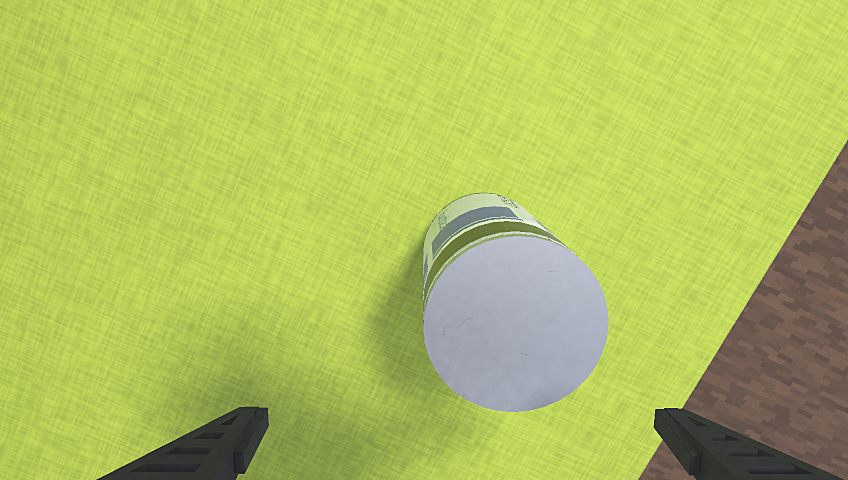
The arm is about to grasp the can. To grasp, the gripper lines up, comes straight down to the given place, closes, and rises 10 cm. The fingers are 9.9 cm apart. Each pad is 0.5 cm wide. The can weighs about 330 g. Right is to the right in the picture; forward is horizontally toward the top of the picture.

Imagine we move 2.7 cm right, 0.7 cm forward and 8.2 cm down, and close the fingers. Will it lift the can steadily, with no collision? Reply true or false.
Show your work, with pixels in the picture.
Open fingertips: (391, 294) and (643, 295)
Their height above the table: 9.9 cm
Way in: clear.
The fingers overlap it by 2.3 cm from their tips.
Width at the pads: 6.5 cm
Once gripped, the pads press on it about 5° from head-on.
Weight: about 330 g
Center of mass: (495, 280), 0.5 cm horizontally from the middle of where it's gripped
The pads can hold that.
Answer: true
